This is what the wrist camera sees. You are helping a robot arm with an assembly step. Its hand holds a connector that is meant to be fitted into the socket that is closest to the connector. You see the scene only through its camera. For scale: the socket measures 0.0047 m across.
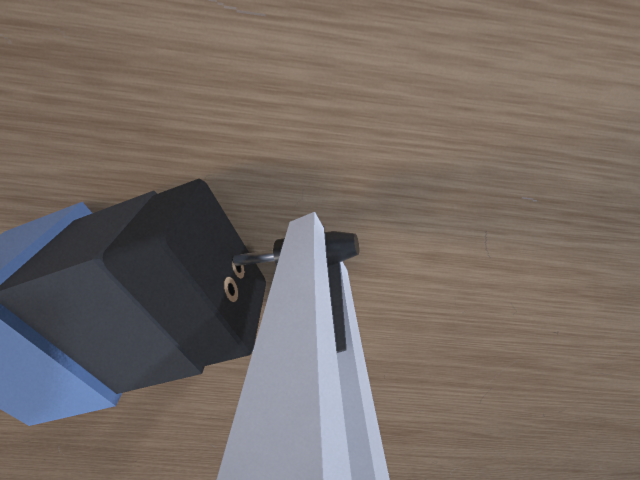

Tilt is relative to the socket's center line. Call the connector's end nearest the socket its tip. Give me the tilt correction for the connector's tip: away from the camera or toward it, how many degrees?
Toward the camera, 6°

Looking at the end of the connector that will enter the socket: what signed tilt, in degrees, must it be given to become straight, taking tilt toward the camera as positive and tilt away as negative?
6°

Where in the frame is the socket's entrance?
(238, 266)

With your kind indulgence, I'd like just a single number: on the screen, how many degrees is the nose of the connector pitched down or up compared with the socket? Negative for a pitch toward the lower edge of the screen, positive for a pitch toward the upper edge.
+8°

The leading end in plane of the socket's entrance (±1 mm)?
yes

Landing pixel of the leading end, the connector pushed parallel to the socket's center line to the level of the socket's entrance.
(233, 260)

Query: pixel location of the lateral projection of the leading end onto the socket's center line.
(239, 266)

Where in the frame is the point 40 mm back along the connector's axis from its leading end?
(341, 246)

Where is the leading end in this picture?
(234, 260)

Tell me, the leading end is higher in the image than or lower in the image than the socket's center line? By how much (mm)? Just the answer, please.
higher, 2.6 mm

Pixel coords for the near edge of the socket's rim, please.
(235, 267)

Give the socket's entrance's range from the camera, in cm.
12.8 cm

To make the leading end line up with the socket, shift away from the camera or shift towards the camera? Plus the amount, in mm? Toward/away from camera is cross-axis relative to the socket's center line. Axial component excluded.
away, 2.0 mm

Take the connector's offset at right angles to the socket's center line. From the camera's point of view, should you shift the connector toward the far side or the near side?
The far side

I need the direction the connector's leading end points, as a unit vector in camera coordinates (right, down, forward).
[-0.95, 0.14, 0.30]

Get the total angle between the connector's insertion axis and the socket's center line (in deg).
10°
